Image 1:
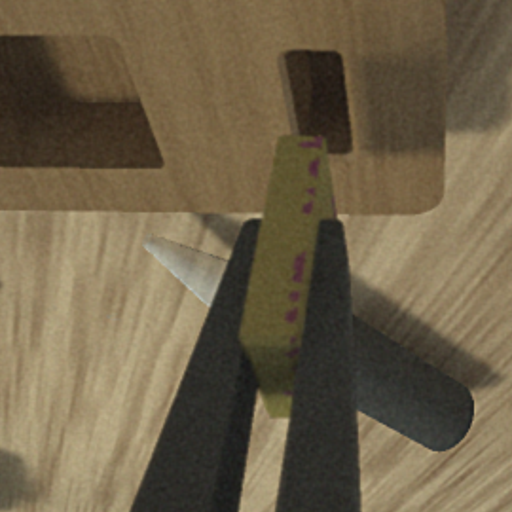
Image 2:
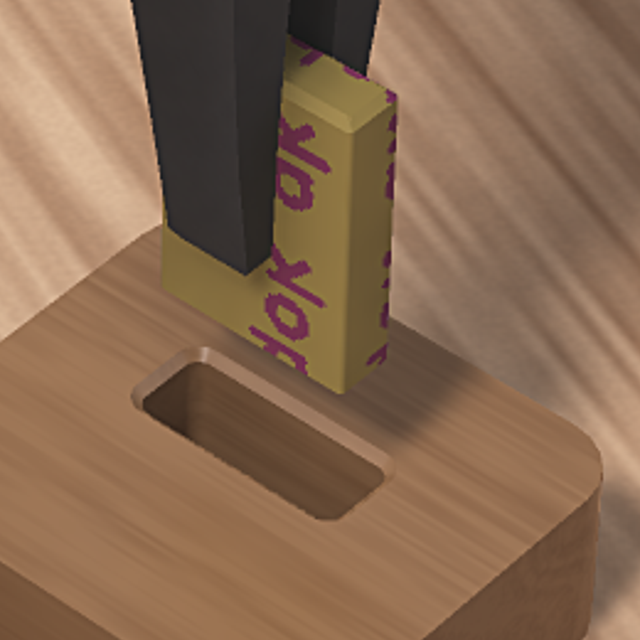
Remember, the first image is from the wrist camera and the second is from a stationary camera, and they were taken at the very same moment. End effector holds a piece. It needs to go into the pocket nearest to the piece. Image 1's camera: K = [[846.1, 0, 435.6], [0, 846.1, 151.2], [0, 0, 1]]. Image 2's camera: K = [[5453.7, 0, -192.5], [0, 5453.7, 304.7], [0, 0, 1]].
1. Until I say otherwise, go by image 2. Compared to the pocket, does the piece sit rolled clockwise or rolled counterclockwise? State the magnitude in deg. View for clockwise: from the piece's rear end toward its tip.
0°
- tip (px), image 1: [310, 180]
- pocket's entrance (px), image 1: [320, 109]
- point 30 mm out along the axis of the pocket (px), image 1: [285, 332]
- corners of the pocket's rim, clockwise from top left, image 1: [282, 54], [341, 54], [353, 158], [302, 158]
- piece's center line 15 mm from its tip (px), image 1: [293, 295]
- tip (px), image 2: [272, 328]
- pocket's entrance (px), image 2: [262, 432]
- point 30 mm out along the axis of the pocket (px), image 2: [269, 107]
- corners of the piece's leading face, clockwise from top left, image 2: [169, 293], [207, 263], [378, 365], [339, 395]
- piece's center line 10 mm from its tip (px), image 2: [275, 220]
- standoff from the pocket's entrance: 10.4 mm
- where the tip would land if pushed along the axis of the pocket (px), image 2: [270, 437]
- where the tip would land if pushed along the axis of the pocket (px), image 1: [320, 114]
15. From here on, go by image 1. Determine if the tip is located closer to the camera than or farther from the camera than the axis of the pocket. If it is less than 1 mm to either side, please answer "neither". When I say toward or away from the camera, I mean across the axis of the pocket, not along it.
neither
